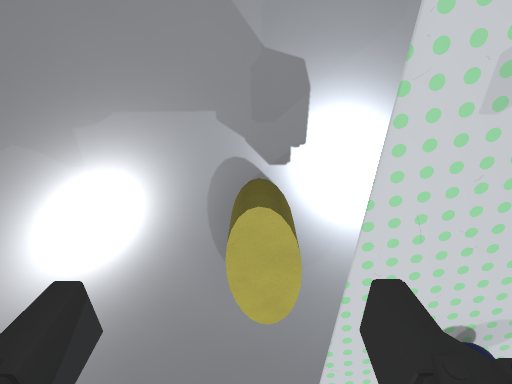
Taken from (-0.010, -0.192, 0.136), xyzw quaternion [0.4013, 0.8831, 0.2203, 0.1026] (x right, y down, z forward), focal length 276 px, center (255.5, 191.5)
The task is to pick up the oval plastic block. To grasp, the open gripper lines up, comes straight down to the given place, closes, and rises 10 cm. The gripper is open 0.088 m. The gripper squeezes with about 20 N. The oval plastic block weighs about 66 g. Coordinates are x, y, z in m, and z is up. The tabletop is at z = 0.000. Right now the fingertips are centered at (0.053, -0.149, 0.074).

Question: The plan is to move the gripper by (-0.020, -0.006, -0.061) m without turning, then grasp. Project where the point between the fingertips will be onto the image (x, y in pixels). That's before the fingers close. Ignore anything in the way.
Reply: (255, 175)

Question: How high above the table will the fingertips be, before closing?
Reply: 0.013 m

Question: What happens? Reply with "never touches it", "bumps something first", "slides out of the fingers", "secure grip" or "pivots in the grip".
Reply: slides out of the fingers

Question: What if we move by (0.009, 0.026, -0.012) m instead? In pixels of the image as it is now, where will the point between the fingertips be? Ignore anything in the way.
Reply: (268, 322)

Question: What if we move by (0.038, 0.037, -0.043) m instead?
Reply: (246, 307)

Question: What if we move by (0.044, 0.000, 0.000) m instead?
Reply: (157, 366)
